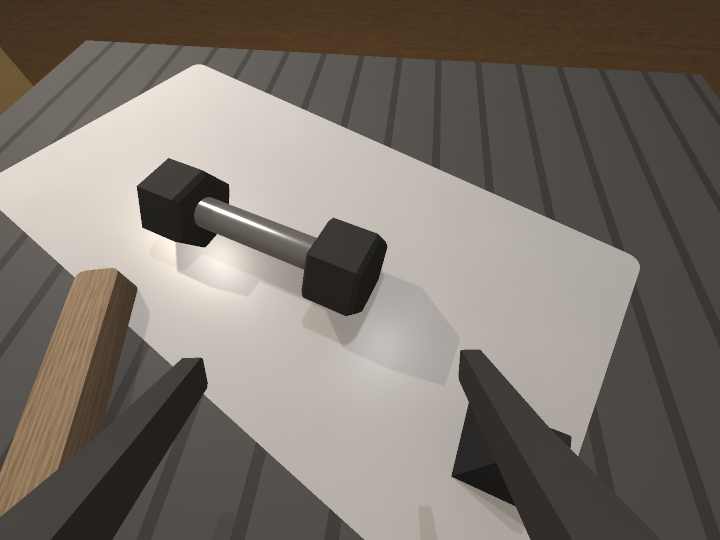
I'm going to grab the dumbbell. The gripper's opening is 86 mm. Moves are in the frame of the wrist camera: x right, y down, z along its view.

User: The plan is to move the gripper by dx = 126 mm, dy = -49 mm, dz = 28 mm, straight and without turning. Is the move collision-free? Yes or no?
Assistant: Yes
